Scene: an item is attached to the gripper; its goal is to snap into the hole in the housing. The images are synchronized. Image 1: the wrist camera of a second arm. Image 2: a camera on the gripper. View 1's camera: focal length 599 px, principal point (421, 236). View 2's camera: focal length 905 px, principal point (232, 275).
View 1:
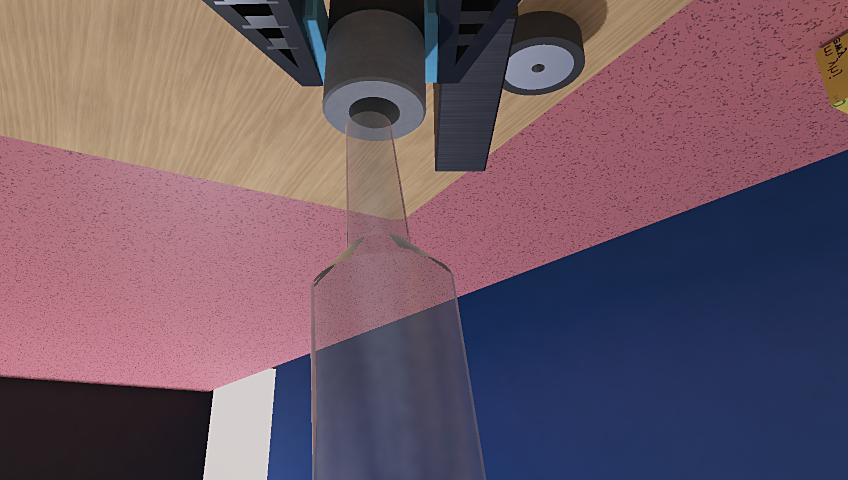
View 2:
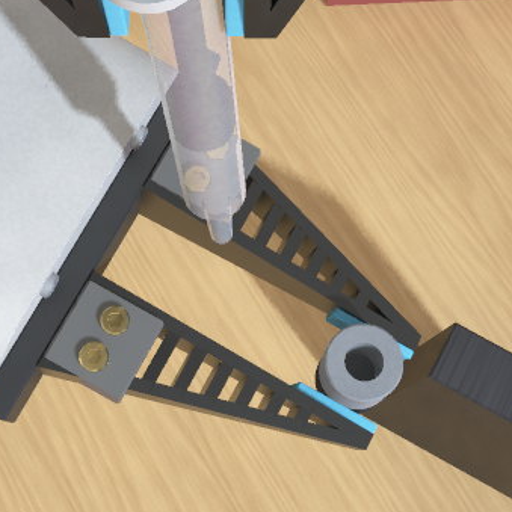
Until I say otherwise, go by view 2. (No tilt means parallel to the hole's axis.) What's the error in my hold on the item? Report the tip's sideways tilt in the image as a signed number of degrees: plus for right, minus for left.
3.3°
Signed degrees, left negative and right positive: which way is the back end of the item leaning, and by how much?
-3.3°
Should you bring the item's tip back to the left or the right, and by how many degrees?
The left, 3.3°
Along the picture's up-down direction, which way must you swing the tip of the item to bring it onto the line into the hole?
Upward
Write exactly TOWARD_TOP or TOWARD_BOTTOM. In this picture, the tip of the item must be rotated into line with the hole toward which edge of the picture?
TOWARD_TOP
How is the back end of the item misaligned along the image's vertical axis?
Tilted up
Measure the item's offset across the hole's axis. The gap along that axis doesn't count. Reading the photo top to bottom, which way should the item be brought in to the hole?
Toward the bottom
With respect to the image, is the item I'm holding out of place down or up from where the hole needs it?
up
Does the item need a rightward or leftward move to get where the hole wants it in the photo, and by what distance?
Rightward, 27.4 mm
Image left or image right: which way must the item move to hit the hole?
Image right
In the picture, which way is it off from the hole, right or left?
left
